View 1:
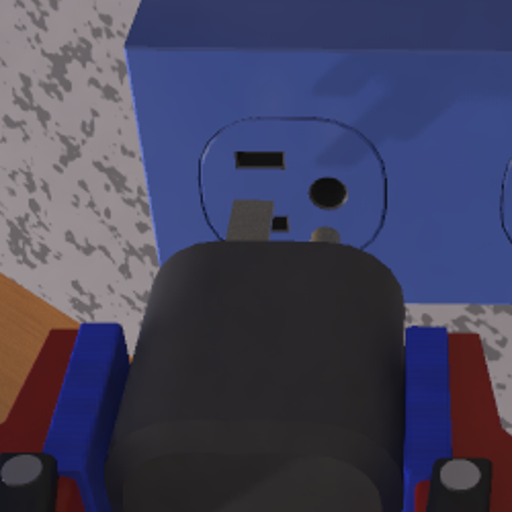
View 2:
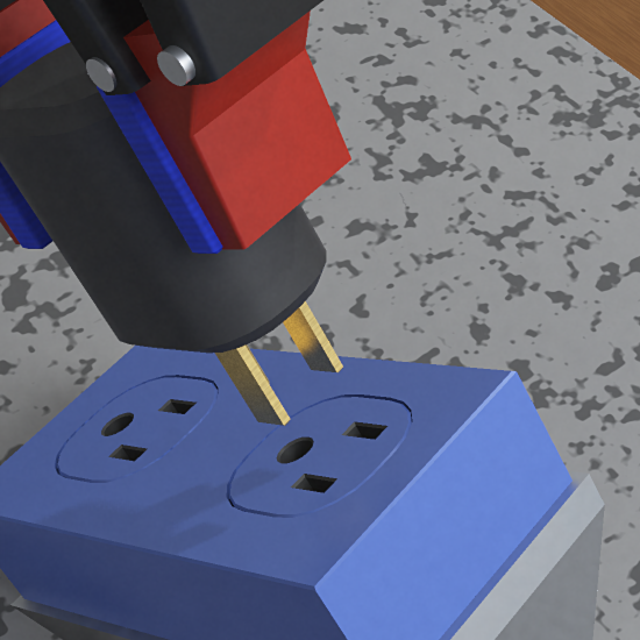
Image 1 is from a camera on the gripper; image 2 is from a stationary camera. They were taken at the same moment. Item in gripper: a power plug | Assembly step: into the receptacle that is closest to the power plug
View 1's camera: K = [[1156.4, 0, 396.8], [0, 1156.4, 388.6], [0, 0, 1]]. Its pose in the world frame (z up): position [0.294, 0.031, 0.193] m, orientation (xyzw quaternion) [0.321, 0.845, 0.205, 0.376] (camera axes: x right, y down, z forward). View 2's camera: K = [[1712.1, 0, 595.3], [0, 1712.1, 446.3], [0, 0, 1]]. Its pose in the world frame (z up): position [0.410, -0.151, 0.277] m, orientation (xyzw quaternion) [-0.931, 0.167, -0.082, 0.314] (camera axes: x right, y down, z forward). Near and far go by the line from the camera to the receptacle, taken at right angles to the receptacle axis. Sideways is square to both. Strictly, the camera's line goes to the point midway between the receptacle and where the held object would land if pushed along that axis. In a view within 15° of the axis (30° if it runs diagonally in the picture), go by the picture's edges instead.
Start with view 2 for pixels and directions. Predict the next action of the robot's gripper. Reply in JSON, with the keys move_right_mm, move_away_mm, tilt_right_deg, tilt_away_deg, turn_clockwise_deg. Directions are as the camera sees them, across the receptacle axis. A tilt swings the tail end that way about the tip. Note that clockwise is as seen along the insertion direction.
{"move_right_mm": 0.1, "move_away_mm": -0.2, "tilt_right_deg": 0, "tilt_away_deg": 0, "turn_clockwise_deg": 0}

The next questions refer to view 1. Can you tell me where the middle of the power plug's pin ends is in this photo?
(289, 236)

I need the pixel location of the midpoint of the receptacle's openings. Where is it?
(293, 193)

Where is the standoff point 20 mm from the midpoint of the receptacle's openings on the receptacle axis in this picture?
(284, 265)

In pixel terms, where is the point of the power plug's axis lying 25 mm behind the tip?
(275, 338)

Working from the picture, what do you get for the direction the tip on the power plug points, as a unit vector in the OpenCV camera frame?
[0.01, -0.69, 0.73]

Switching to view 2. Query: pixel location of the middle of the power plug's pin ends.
(280, 393)

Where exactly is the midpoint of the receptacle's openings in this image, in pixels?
(318, 453)

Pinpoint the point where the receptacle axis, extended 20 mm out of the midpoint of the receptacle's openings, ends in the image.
(257, 354)

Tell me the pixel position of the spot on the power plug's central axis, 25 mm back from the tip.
(200, 262)

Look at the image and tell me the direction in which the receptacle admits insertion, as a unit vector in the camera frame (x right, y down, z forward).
[0.38, 0.76, 0.53]

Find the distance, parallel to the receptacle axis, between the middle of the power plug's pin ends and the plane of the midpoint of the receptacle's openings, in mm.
12.3 mm

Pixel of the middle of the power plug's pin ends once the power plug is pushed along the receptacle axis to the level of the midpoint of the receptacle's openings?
(317, 453)

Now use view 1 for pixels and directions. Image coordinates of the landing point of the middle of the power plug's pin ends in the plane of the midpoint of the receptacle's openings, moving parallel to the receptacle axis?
(294, 193)
